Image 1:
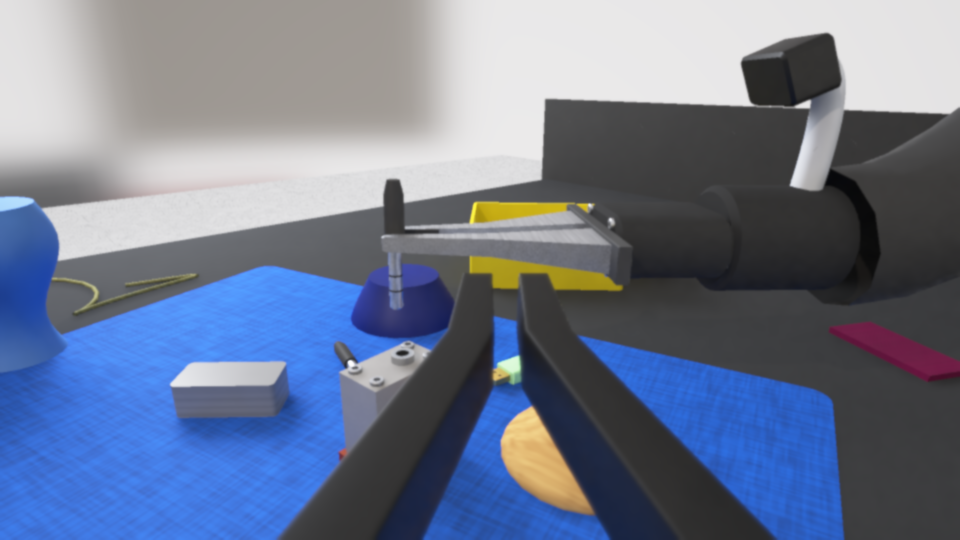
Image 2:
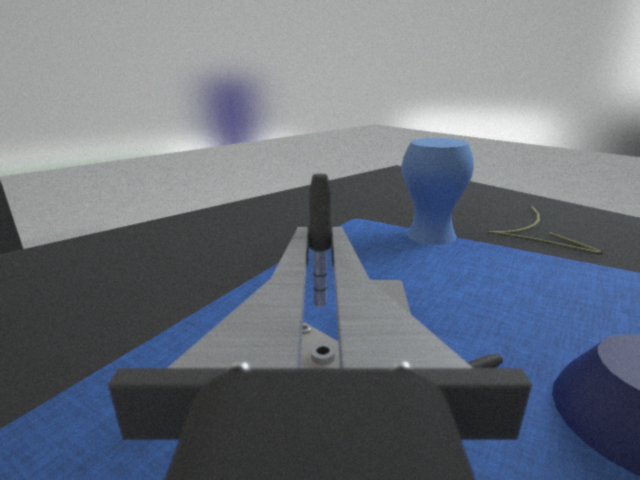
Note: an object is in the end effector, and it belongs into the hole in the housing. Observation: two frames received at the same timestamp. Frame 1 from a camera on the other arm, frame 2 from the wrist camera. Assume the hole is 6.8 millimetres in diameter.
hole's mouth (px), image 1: (402,353)
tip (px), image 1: (396,307)
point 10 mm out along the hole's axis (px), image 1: (401,335)
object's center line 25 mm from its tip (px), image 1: (395,258)
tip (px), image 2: (319,304)
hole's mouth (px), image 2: (322,350)
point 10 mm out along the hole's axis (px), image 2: (322,333)
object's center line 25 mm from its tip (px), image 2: (319,256)
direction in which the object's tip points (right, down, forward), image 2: [0.00, 0.92, 0.40]
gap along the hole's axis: 25.1 mm
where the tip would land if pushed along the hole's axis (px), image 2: (321,348)
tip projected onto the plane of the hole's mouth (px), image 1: (398,354)

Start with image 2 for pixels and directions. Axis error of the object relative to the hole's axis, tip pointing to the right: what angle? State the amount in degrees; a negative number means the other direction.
-1

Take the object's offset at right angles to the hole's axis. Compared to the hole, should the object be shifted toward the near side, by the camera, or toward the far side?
Toward the near side, 1.8 mm.

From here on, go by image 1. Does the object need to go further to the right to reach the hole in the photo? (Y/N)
Y
